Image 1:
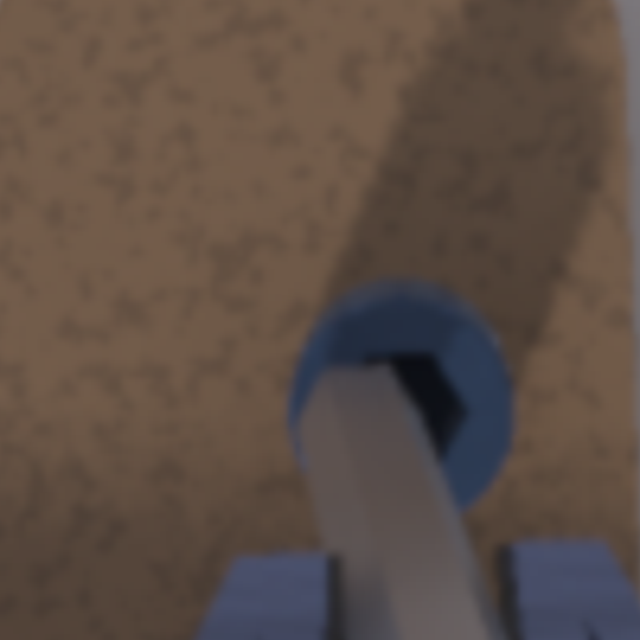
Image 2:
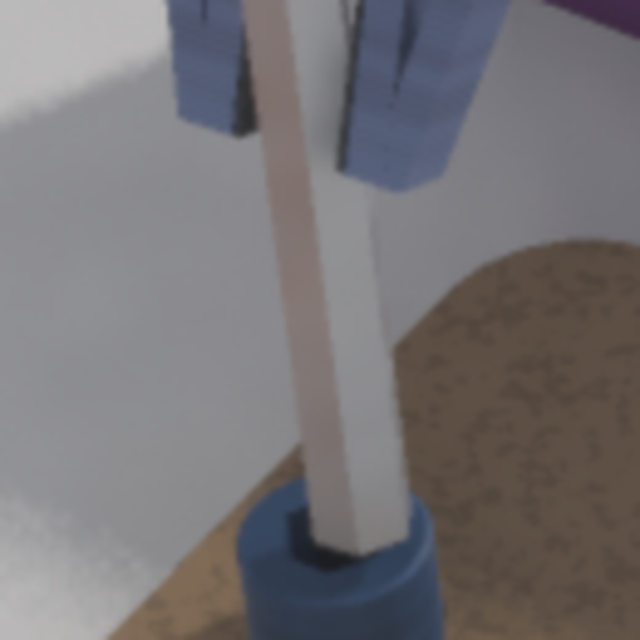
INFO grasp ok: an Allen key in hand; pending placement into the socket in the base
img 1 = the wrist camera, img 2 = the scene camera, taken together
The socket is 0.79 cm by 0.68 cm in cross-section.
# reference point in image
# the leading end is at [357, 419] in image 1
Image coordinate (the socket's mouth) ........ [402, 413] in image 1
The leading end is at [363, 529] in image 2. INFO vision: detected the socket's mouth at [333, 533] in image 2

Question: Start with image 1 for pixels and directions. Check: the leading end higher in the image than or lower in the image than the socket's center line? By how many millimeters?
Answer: 0 mm
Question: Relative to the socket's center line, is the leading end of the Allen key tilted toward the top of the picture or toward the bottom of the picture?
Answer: up
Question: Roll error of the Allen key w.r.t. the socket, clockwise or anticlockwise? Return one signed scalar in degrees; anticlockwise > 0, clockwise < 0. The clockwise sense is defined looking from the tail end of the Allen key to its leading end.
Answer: +2
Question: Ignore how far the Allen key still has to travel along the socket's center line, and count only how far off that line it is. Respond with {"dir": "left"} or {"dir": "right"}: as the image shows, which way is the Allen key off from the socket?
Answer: {"dir": "left"}
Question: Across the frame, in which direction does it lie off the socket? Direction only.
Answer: left
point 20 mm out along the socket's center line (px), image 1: [404, 476]
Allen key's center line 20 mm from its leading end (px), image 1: [391, 529]
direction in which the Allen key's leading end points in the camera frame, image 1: [-0.08, 0.01, 1.00]
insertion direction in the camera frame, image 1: [0.01, 0.12, 0.99]
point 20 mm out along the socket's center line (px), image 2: [302, 306]
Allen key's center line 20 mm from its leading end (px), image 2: [330, 274]
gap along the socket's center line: 2 mm
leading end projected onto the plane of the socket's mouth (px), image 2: [365, 546]
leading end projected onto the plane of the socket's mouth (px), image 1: [357, 415]
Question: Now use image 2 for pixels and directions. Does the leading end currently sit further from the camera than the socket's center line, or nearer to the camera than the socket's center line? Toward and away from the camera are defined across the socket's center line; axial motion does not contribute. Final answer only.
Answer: nearer
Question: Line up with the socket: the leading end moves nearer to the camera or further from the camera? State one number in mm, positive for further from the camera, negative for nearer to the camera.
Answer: +2
